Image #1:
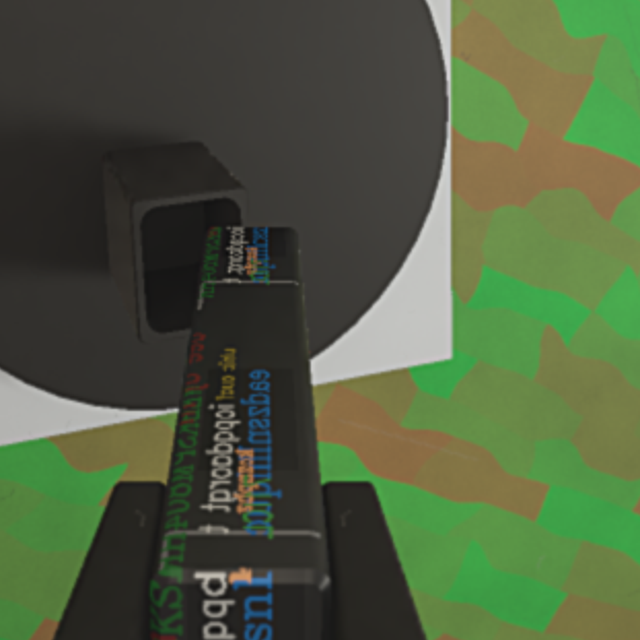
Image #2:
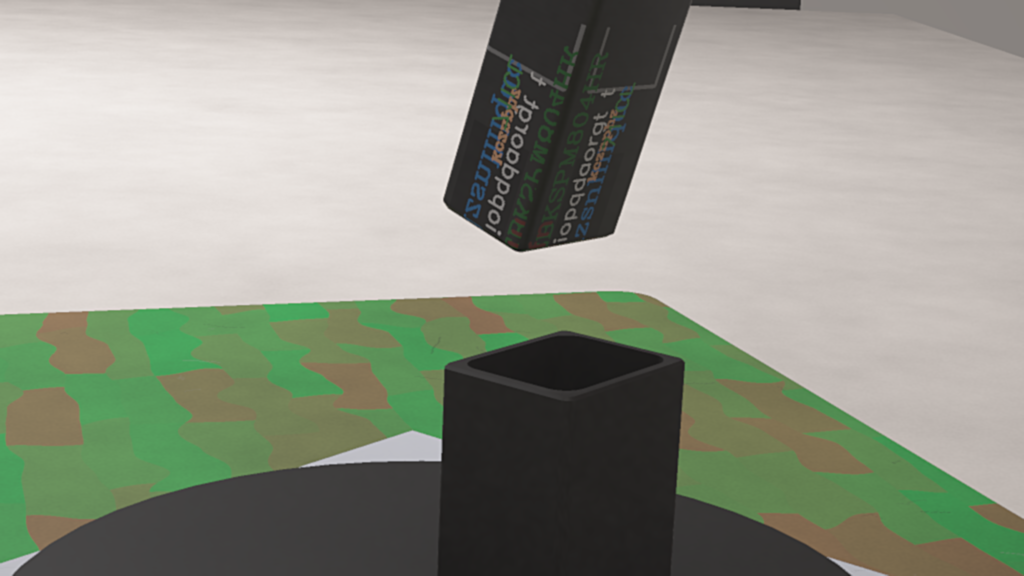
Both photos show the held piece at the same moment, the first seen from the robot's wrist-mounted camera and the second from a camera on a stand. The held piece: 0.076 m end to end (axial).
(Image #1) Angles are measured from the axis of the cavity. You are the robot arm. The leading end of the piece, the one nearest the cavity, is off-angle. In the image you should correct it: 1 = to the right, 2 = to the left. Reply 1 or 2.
2
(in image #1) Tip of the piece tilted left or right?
Right
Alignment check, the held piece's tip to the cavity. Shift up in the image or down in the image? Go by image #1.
down
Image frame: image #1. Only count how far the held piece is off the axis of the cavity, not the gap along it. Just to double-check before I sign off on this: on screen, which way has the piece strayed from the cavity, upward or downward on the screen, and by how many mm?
Upward, 2.8 mm
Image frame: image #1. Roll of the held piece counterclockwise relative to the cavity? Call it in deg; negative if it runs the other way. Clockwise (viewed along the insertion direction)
-2
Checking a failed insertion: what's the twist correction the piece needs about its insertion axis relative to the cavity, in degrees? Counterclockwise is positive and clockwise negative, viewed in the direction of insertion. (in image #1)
2°
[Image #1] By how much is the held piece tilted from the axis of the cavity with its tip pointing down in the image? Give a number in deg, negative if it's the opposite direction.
-1
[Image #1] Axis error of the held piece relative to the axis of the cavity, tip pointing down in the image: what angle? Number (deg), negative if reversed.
-1
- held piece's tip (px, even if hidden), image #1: (251, 285)
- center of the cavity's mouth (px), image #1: (193, 265)
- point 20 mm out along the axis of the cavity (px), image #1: (224, 314)
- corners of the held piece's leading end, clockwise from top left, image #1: (209, 230), (293, 230), (292, 339), (211, 339)
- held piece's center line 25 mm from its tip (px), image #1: (249, 365)
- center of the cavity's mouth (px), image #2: (566, 361)
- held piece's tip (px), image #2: (528, 221)
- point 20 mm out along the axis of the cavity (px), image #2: (575, 204)
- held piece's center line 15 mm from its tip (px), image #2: (562, 110)
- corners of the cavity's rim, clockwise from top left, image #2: (456, 364), (565, 332), (673, 358), (567, 394)
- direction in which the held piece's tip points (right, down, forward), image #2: [-0.27, 0.88, 0.40]
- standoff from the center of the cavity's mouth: 17.3 mm
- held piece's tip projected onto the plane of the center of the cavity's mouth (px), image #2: (521, 357)
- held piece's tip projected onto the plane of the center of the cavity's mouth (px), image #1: (222, 246)
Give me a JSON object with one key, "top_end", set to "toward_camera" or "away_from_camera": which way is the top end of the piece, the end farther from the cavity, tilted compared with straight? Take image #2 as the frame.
{"top_end": "toward_camera"}
